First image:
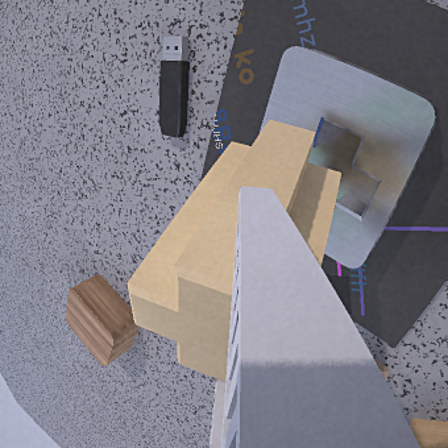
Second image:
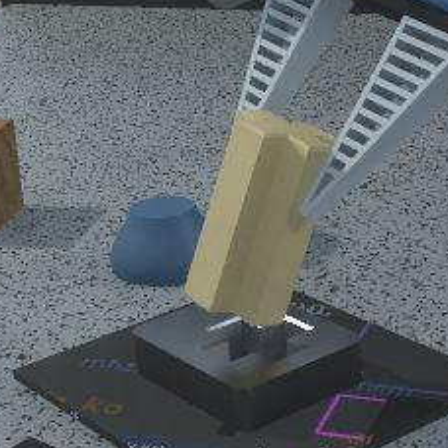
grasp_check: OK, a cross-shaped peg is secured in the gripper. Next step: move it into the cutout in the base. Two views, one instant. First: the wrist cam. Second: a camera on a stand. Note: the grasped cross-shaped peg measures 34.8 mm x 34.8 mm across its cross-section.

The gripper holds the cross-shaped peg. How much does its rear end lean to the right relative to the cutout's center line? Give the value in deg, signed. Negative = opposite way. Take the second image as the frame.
21.1

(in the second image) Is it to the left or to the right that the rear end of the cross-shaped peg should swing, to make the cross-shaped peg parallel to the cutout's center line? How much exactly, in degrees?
21.1° left

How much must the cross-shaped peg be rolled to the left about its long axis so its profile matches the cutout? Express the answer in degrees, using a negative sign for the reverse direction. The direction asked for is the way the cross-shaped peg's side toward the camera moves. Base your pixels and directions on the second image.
3.3

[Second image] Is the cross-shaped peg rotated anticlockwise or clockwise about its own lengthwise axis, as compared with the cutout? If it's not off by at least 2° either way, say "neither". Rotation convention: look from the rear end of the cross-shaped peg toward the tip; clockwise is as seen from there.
Anticlockwise

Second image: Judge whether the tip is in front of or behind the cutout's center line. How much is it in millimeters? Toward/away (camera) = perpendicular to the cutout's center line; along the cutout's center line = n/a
4.9 mm in front

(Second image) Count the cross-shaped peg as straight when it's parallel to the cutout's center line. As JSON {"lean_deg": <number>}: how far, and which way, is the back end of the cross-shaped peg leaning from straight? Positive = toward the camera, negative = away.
{"lean_deg": -2.3}
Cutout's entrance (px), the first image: (323, 175)
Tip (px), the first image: (282, 172)
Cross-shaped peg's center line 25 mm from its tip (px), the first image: (261, 220)
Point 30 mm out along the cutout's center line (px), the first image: (284, 198)
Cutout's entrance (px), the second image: (257, 337)
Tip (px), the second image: (233, 303)
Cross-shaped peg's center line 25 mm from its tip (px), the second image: (254, 235)
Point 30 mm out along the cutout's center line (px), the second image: (250, 255)
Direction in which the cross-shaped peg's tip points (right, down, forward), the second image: [-0.27, 0.94, 0.20]
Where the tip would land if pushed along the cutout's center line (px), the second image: (236, 345)
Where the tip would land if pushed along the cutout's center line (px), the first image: (303, 163)

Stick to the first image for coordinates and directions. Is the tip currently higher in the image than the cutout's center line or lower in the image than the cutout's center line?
Higher
